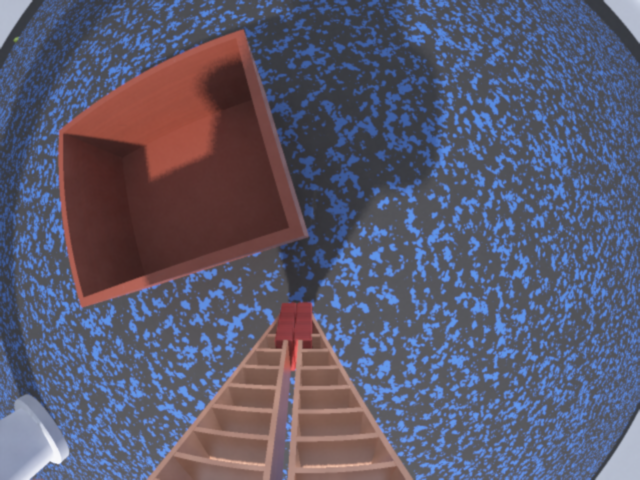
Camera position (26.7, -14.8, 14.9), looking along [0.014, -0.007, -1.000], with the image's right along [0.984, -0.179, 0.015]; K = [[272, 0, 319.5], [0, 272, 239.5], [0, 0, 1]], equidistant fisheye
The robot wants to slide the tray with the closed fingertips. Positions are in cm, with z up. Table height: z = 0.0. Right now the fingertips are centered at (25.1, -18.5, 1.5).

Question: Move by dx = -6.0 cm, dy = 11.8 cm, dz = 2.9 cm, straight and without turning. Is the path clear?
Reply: No

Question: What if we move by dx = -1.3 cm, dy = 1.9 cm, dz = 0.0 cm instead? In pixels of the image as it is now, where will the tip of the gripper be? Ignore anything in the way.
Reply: (265, 286)

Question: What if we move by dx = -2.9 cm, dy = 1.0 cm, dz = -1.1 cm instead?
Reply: (245, 302)

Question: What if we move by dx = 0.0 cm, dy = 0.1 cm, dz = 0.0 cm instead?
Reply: (297, 316)

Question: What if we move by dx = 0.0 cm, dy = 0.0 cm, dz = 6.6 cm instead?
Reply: (283, 383)
